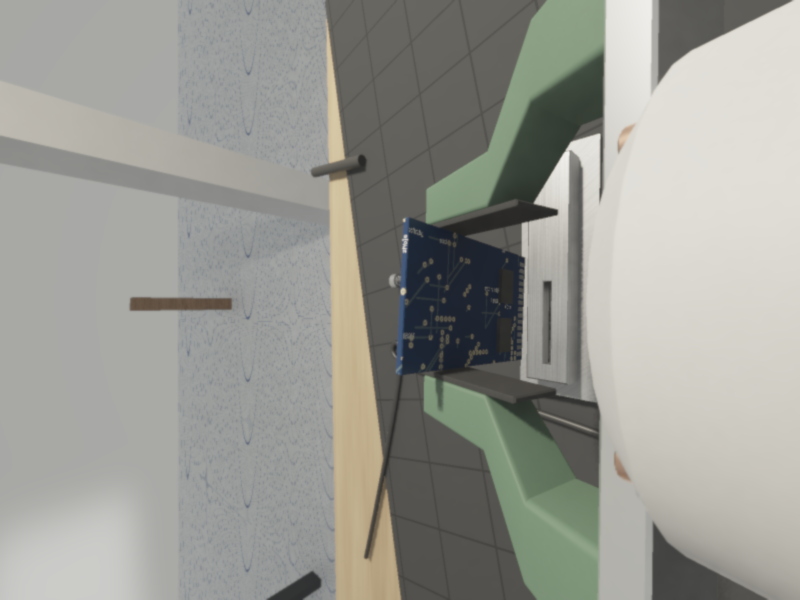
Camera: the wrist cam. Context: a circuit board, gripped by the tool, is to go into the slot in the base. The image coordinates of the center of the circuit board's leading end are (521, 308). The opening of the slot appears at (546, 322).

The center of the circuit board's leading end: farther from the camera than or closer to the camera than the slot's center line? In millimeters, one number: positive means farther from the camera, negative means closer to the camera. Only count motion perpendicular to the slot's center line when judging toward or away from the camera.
-7

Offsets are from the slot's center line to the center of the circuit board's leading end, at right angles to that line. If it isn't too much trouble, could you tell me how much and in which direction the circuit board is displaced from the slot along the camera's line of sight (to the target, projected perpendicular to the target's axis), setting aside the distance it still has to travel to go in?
7 mm toward the camera
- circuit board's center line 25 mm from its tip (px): (480, 303)
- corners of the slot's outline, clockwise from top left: (543, 281), (551, 281), (550, 365), (542, 363)
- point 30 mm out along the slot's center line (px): (512, 326)
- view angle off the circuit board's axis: 25°
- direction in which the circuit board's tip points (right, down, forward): [0.70, 0.06, 0.71]
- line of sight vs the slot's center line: 22°
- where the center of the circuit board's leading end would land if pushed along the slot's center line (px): (563, 307)
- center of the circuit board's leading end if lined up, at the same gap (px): (502, 327)
